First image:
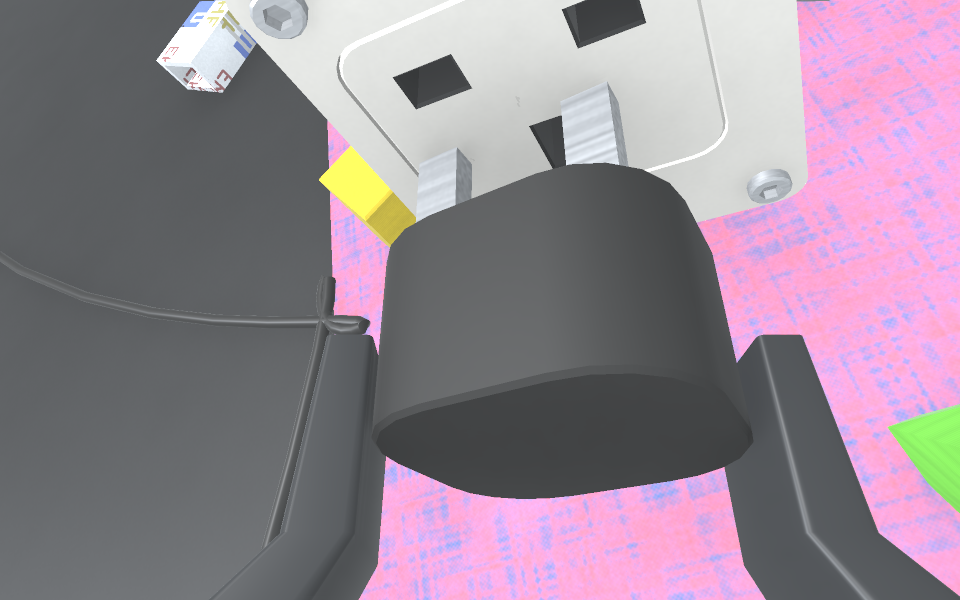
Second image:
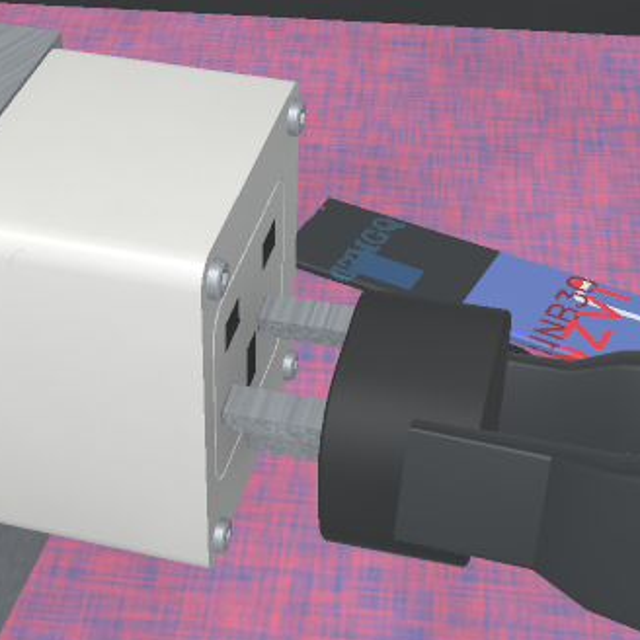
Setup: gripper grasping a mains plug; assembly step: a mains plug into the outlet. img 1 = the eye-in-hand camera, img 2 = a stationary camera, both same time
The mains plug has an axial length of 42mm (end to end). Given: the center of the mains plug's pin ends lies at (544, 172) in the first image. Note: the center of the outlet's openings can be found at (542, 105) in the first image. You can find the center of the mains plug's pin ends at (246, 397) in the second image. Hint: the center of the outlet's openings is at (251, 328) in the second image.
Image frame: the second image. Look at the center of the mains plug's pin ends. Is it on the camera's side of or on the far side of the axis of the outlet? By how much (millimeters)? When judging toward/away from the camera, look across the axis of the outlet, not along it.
Far side, 4.9 mm

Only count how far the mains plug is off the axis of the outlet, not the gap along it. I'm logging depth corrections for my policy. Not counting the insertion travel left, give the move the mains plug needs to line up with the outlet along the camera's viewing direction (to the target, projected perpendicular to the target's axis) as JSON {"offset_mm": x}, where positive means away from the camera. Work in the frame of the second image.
{"offset_mm": -4.9}

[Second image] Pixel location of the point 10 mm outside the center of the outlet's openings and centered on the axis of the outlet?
(308, 338)

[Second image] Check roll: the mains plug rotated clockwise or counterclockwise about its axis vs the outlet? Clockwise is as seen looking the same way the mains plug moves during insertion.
Counterclockwise

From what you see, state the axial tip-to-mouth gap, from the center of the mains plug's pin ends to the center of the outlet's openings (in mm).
0.4 mm

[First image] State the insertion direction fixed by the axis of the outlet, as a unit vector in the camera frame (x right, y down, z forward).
[-0.01, -0.86, 0.50]

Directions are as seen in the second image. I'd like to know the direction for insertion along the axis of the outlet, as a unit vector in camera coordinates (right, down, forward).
[-0.96, -0.18, 0.22]

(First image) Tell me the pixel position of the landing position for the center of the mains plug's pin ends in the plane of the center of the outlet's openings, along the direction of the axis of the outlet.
(544, 170)

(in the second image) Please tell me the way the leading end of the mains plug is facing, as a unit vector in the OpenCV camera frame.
[-0.96, -0.17, 0.23]

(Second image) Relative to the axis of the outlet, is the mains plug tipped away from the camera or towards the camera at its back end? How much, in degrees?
Towards, 1 deg

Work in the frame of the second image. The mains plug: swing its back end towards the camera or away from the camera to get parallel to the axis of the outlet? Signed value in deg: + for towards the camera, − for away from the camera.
-1

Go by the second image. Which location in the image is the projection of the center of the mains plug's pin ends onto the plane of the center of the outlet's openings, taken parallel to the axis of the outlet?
(244, 396)

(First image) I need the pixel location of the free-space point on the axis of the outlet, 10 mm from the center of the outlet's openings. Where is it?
(547, 164)

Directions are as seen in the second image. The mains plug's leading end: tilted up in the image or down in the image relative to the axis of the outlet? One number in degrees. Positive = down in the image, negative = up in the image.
1

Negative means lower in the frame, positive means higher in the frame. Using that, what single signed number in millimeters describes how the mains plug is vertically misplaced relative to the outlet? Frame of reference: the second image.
-11.6 mm

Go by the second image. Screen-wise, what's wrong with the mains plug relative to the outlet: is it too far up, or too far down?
It's too far down on the screen.

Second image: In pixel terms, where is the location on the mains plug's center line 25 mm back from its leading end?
(390, 421)
